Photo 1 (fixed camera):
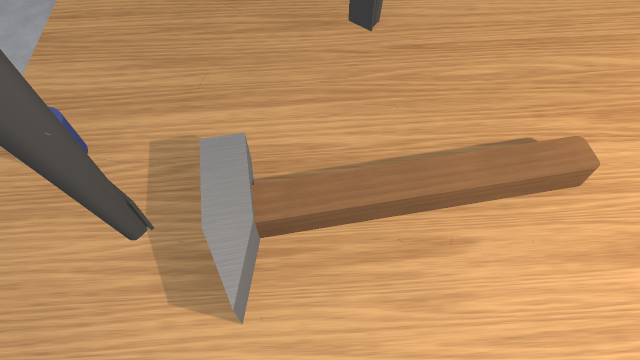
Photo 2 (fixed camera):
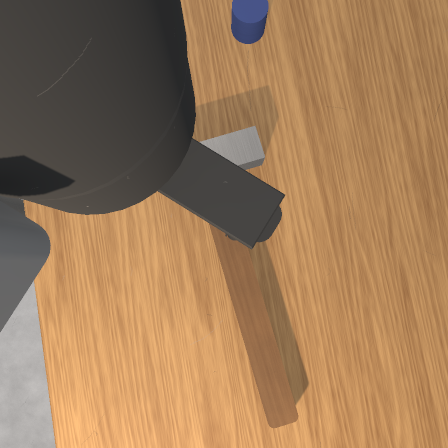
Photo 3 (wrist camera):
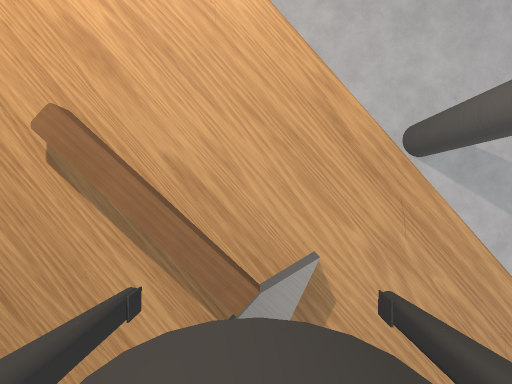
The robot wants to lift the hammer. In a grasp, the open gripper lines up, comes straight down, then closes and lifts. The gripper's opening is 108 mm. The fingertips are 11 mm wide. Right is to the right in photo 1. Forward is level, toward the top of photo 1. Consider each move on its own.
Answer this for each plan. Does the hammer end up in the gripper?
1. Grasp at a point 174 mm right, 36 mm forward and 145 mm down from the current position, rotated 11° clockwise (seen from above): No.
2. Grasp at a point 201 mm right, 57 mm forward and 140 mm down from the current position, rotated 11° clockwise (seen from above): No.
